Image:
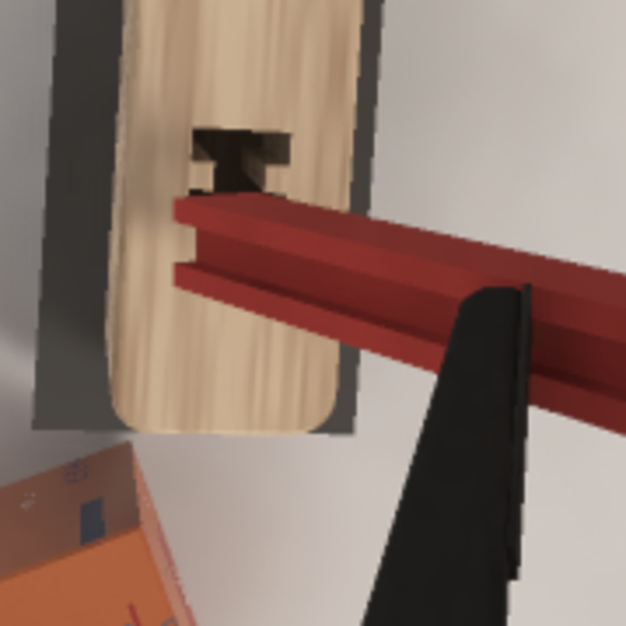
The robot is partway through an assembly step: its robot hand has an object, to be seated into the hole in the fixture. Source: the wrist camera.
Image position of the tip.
[213, 238]
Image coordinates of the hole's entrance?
[239, 177]
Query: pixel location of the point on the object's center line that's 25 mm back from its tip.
[330, 270]
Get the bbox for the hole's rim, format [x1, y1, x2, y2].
[187, 127, 290, 227]
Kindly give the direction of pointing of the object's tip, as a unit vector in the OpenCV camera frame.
[-0.60, -0.08, 0.79]
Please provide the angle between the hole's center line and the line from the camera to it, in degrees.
7
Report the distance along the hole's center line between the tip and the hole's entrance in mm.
Hard to tell when looking along the axis: roughly 0 to 17 mm. A look from the side would settle it.
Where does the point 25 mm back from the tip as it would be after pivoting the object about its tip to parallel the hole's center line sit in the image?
[233, 272]
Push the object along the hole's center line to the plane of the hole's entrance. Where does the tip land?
[208, 228]
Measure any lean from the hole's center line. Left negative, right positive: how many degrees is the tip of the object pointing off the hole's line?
-21°
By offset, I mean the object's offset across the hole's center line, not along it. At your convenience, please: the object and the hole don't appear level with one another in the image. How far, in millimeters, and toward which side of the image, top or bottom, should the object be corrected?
Toward the top, 5.3 mm
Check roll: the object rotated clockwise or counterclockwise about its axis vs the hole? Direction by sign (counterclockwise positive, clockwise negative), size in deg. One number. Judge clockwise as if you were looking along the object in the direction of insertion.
4
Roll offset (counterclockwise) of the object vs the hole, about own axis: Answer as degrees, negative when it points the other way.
4
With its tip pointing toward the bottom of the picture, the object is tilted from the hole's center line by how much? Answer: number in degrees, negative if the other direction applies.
-1
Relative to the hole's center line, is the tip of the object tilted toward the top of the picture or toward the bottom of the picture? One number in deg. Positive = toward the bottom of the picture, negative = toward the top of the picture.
-1
